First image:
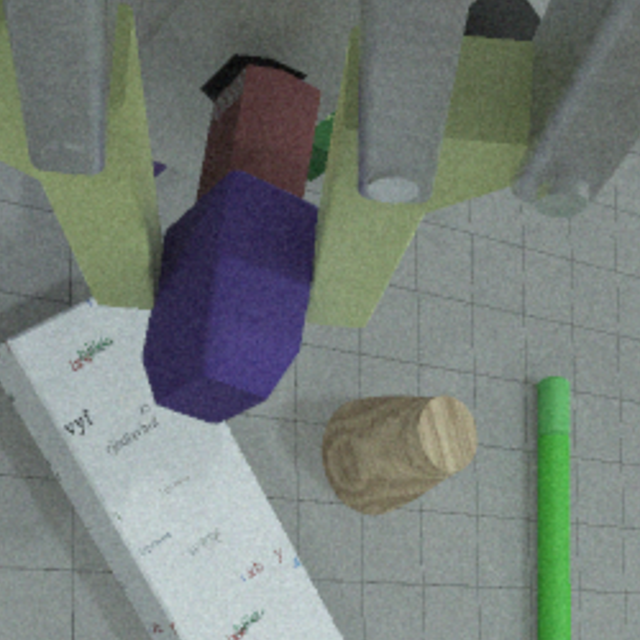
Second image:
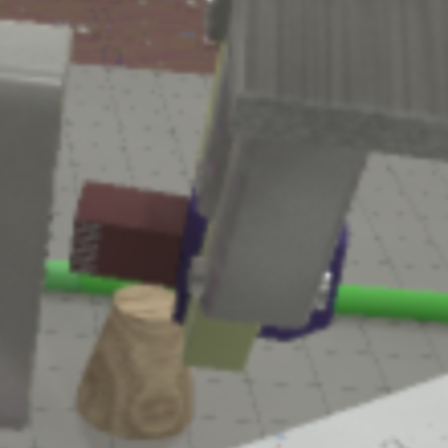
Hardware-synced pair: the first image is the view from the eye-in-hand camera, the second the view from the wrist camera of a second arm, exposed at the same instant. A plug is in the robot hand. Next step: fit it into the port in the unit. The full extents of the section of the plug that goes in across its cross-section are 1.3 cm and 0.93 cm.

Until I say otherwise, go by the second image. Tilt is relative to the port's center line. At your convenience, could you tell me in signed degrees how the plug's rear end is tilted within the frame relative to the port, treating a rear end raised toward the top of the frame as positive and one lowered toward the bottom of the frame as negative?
-2°

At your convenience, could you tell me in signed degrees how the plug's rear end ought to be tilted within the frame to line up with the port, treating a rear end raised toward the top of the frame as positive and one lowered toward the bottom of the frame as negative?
+2°

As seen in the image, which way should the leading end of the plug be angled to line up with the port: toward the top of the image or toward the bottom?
bottom

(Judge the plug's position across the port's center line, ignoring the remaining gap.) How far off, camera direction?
2.0 mm too close to the camera.

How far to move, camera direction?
2.0 mm away from the camera.

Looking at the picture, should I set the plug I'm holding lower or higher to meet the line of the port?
lower

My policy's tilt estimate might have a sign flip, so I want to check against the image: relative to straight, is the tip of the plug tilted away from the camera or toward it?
The tip is tilted away from the camera.

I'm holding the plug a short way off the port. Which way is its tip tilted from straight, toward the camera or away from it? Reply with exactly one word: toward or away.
away

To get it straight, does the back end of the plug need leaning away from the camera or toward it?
Away from the camera
